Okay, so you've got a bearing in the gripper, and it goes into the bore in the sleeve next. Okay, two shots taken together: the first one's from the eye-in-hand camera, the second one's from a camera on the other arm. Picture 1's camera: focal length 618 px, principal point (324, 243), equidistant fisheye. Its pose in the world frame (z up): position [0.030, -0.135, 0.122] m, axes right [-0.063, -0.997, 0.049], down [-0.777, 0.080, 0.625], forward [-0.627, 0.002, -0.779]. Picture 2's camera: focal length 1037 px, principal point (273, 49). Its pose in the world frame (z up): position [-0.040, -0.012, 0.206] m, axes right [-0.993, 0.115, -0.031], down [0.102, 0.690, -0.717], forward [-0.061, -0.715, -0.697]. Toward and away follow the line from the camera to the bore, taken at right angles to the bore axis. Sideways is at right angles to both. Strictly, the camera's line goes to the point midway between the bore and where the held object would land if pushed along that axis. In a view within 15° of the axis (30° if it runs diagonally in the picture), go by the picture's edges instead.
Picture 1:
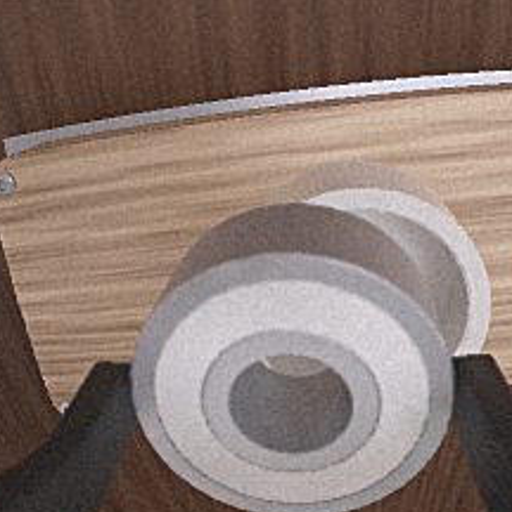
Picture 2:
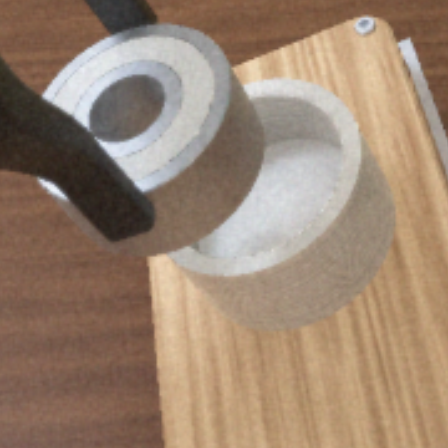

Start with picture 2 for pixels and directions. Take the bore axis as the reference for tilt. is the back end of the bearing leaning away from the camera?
no

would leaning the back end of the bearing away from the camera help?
yes

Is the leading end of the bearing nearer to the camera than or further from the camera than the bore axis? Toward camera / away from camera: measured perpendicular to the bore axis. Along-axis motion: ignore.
nearer

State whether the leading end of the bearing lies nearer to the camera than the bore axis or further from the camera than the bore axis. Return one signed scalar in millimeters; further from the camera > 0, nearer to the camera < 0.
-5.3
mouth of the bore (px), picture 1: (361, 317)
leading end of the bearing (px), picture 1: (297, 333)
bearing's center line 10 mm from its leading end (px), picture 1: (293, 374)
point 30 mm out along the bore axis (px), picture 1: (376, 419)
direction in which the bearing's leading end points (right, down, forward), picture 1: [0.01, -0.36, 0.93]
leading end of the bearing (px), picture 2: (166, 163)
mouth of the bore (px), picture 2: (250, 170)
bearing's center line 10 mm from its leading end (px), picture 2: (143, 130)
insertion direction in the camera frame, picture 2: [0.37, 0.63, 0.69]
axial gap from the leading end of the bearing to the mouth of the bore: 20.6 mm
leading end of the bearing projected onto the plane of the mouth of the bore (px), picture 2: (214, 223)
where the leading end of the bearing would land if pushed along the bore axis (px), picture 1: (301, 276)

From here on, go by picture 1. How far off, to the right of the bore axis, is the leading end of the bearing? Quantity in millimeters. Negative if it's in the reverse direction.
-9.6

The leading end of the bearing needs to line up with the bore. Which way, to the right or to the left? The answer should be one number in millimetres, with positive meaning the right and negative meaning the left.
9.6
